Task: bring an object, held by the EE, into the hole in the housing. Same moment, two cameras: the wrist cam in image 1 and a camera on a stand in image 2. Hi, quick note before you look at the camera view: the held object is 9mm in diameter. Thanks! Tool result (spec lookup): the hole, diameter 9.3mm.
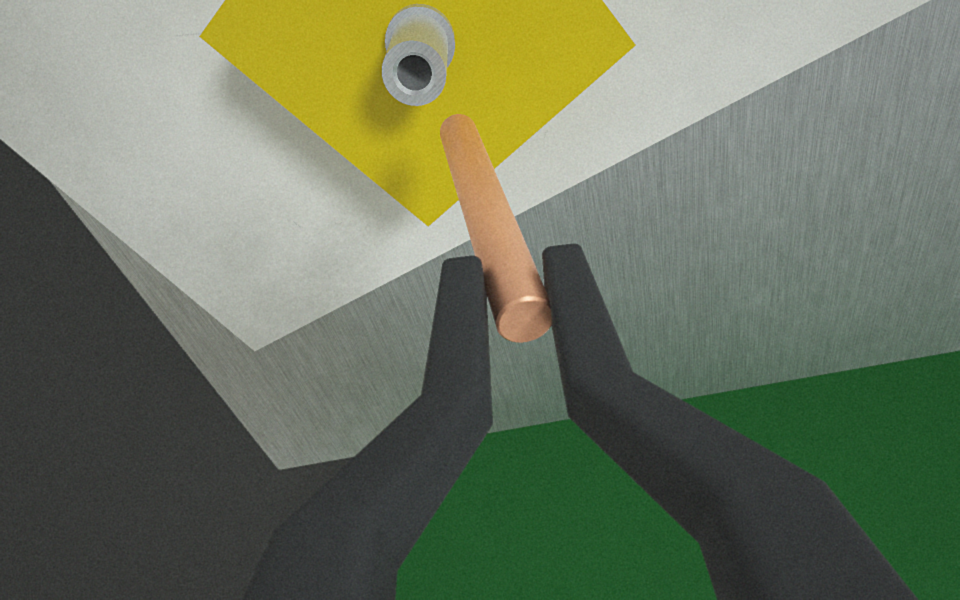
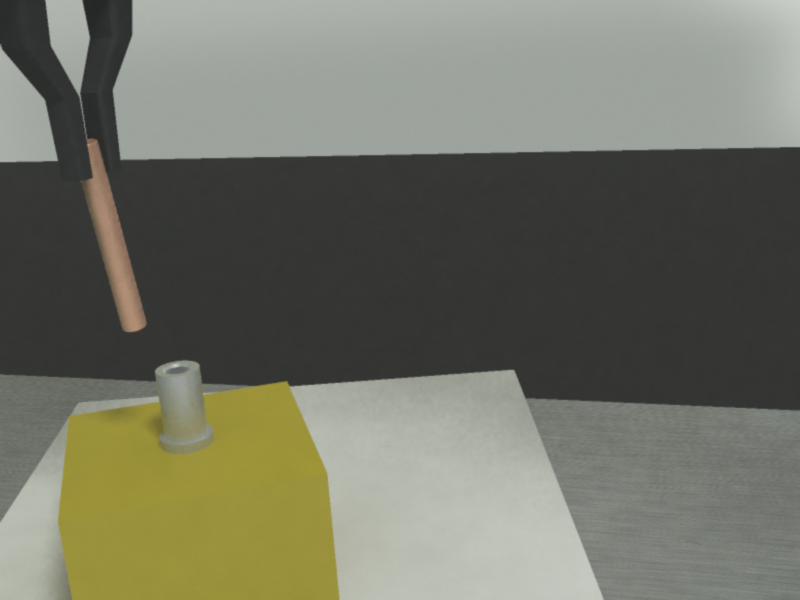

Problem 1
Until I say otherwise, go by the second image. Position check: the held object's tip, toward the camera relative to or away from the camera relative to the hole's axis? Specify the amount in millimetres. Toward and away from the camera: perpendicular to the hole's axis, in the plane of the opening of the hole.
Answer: Toward, 3 mm
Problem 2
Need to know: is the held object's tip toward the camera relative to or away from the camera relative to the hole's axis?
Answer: Toward
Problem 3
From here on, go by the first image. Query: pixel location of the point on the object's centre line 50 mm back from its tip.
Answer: (497, 242)
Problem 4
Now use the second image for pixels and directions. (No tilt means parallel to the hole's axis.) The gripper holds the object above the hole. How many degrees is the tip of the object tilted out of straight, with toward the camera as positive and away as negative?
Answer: -6.3°
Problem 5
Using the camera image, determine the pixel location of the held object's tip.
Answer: (134, 326)
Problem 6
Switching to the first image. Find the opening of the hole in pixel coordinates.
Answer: (414, 74)
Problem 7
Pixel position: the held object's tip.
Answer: (457, 131)
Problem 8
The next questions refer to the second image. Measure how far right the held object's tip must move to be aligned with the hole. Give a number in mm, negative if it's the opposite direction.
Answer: 13
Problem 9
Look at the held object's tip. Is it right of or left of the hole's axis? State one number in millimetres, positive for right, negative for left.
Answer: -13
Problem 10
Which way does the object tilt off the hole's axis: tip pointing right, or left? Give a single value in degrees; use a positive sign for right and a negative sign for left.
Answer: 5.8
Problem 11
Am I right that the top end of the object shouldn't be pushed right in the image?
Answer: No
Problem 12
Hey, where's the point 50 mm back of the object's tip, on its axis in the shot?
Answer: (100, 201)
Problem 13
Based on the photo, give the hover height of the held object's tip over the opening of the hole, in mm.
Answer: 20 mm
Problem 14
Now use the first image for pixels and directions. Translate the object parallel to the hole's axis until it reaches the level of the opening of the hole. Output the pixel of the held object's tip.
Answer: (458, 101)
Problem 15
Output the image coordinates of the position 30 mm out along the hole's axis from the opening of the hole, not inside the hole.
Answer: (405, 118)
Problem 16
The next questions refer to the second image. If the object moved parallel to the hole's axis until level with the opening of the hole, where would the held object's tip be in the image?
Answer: (142, 376)
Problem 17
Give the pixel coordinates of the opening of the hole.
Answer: (177, 368)
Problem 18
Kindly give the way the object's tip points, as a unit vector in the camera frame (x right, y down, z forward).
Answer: [0.13, 0.89, 0.43]
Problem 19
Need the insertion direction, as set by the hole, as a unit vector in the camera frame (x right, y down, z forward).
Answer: [0.07, 0.95, 0.31]
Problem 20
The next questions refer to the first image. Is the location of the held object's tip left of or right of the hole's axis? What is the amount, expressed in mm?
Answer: Right, 12 mm
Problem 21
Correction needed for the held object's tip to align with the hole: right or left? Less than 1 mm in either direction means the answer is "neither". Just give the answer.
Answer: Left
